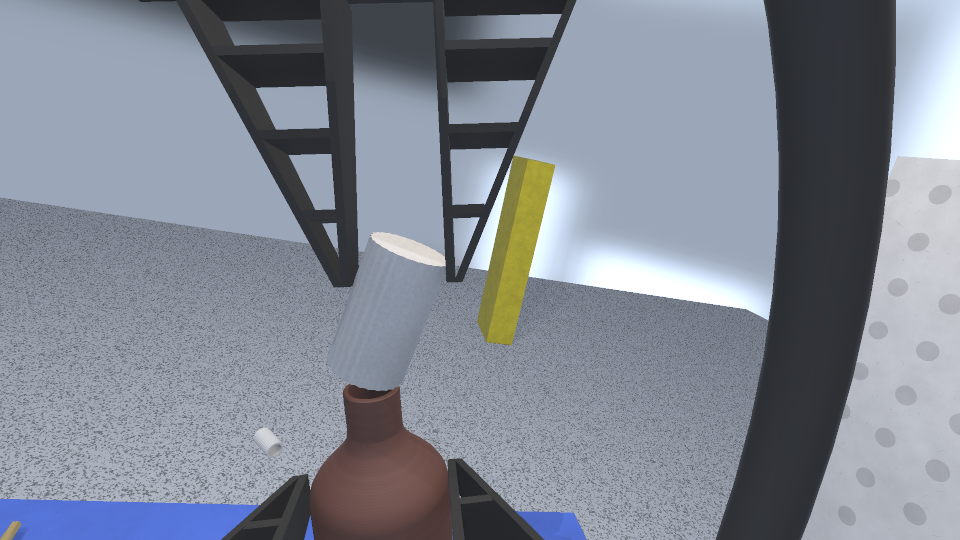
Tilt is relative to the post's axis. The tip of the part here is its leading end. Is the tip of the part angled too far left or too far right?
Too far left
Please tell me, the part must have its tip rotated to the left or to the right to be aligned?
To the right.
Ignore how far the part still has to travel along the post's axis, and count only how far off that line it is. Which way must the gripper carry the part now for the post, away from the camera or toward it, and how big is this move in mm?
Toward the camera, 2.7 mm.
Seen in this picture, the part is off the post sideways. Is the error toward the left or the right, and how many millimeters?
Toward the left, 0.8 mm
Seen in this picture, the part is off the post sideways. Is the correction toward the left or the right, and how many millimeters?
Toward the right, 0.8 mm
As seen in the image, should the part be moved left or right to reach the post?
Right
